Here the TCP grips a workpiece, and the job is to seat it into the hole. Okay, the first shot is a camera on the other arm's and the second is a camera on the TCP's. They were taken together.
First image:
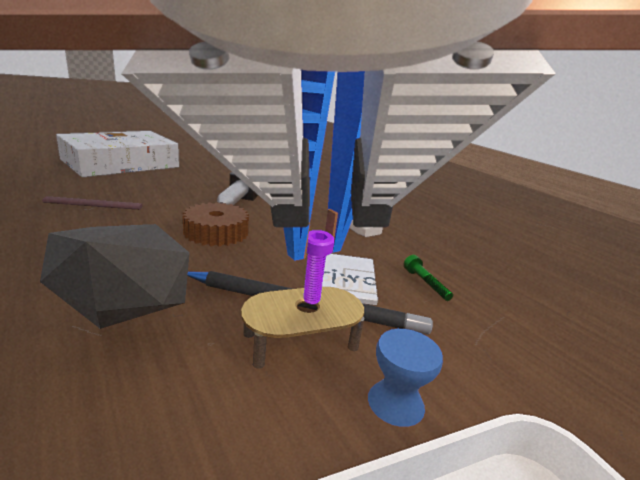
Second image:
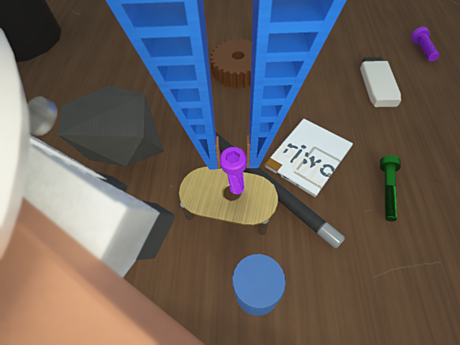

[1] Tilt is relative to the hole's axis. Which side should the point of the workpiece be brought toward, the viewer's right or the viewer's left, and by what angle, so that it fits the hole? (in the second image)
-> The viewer's left, 3°
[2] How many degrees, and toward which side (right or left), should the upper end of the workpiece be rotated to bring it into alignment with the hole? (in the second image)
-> 3° to the right
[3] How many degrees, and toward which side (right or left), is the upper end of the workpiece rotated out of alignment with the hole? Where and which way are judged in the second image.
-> 3° to the left
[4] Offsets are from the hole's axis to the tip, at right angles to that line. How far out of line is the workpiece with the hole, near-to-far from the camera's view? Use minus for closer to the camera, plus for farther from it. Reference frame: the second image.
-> +1.4 mm
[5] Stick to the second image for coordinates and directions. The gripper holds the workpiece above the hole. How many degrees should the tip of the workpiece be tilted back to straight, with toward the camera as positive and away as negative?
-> +3°
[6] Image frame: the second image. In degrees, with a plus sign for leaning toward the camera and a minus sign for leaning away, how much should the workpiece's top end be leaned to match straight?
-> -3°
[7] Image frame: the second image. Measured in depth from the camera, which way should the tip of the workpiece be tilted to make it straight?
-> Toward the camera
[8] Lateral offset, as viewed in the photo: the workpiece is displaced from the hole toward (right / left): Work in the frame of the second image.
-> Right
